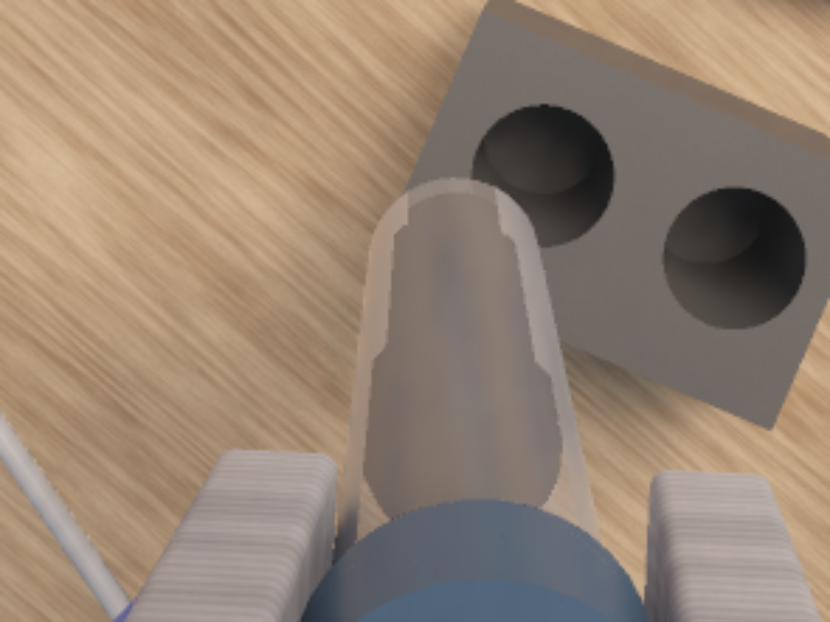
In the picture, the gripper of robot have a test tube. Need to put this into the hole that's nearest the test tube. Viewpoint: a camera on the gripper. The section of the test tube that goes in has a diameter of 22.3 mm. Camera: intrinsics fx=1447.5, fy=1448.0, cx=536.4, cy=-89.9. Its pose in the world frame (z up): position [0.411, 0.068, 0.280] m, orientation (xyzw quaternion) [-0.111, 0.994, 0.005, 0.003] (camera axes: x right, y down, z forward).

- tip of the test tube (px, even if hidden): [454, 257]
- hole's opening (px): [543, 176]
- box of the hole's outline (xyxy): [471, 104, 614, 247]
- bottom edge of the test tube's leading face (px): [453, 331]
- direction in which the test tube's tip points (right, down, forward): [-0.07, -0.12, 0.99]
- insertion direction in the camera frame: [0.01, -0.01, 1.00]
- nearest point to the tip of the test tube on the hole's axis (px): [541, 241]
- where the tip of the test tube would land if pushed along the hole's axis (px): [471, 189]
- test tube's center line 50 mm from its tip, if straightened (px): [420, 386]

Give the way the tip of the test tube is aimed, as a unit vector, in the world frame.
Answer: [0.10, -0.09, -0.99]

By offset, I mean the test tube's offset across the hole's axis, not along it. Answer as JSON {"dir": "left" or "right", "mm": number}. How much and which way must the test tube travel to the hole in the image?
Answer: {"dir": "right", "mm": 11.5}

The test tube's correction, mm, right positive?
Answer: 11.5 mm

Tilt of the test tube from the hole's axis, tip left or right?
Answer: left

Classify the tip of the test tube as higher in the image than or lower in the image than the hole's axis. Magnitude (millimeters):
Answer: lower, 2.2 mm

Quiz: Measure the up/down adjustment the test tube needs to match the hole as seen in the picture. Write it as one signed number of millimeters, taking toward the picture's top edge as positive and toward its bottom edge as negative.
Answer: +2.2 mm

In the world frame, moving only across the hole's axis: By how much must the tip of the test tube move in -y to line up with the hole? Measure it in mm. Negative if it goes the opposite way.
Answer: 4.7

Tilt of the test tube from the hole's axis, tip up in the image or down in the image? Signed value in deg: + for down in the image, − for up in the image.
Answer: -6

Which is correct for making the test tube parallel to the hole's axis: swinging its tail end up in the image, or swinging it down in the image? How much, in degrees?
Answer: up, 6°

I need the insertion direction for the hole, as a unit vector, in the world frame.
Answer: [0.00, 0.00, -1.00]

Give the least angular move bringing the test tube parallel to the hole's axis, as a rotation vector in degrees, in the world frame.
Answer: [5, 6, 0]

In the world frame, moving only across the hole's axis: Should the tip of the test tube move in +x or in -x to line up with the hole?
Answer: -x
